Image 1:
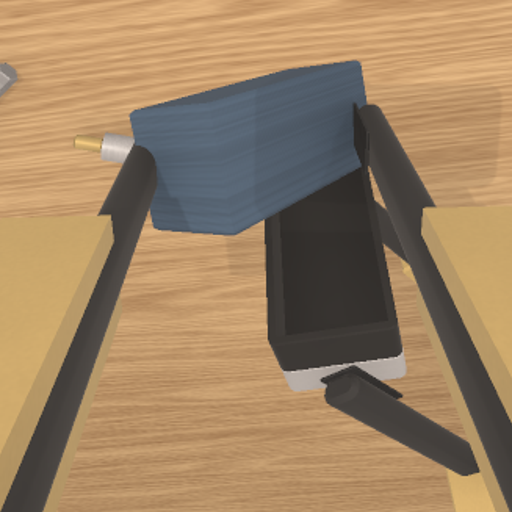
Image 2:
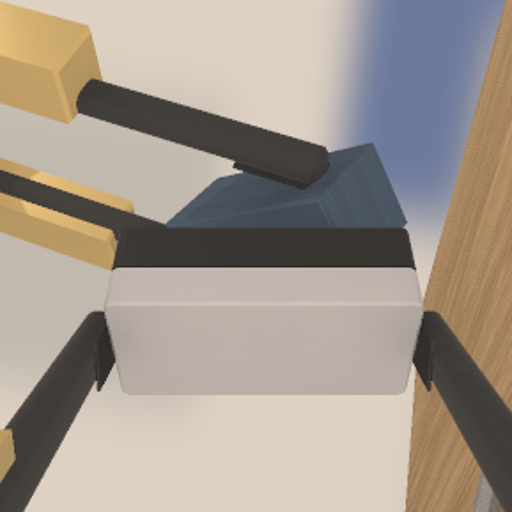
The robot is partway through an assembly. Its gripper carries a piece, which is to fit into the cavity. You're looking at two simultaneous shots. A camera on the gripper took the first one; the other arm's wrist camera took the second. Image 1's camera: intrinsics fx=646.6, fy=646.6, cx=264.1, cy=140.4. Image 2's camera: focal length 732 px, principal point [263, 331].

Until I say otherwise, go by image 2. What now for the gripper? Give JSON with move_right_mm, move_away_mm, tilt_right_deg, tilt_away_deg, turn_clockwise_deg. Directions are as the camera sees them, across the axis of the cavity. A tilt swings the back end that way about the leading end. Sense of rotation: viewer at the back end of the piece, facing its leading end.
{"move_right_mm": 2.6, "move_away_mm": -7.8, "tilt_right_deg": -33, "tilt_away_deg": 2, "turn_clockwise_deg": -32}
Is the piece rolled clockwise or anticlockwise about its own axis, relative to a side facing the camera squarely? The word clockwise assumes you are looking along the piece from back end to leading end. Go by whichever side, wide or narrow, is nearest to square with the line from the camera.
anticlockwise
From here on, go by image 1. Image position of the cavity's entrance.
[320, 224]
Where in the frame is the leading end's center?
[275, 192]
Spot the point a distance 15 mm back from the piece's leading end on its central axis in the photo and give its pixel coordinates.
[264, 130]
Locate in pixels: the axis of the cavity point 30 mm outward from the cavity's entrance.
[296, 142]
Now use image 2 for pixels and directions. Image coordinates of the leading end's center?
[253, 251]
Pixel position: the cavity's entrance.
[263, 276]
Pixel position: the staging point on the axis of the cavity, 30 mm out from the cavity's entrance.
[263, 198]
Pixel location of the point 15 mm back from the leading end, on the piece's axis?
[284, 219]
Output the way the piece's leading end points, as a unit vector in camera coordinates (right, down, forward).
[-0.55, 0.63, -0.55]
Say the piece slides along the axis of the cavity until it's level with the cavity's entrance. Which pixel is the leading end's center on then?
[252, 299]
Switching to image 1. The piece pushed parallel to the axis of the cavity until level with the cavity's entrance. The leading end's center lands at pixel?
[291, 237]
